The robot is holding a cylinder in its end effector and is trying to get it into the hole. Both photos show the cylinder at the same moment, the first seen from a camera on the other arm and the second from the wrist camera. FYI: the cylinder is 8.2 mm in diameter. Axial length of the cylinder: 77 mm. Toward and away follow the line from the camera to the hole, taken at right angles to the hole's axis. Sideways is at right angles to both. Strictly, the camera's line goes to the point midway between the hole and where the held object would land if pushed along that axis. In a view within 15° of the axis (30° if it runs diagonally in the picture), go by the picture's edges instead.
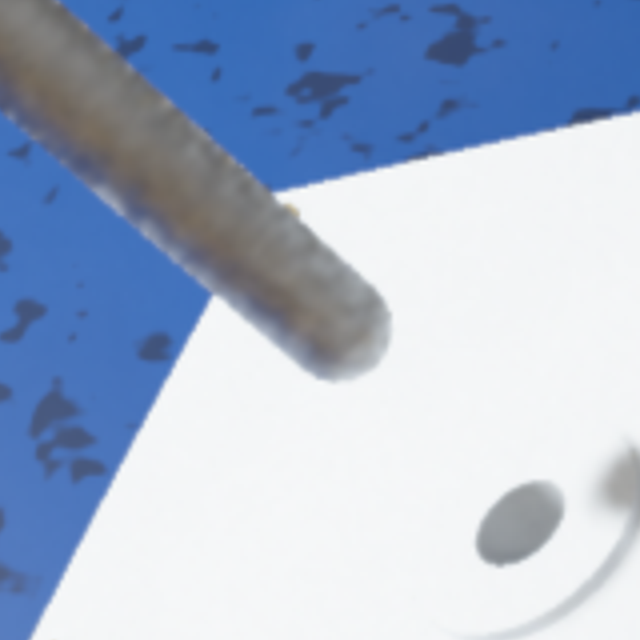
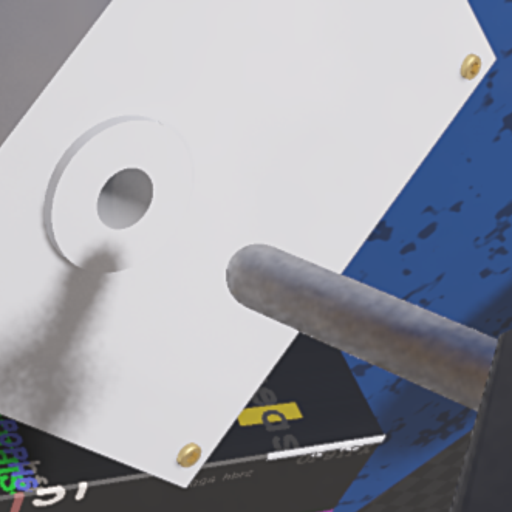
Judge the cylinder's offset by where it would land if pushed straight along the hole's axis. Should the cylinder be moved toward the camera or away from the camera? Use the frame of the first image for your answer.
toward the camera
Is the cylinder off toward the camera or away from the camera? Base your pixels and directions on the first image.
away from the camera
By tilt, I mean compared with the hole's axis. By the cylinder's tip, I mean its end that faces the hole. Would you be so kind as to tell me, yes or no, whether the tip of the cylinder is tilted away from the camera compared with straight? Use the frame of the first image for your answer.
No
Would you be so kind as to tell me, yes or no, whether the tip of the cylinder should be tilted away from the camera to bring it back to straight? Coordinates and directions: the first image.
Yes
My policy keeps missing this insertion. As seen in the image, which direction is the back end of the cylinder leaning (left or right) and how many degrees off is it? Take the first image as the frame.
Left, 6 degrees
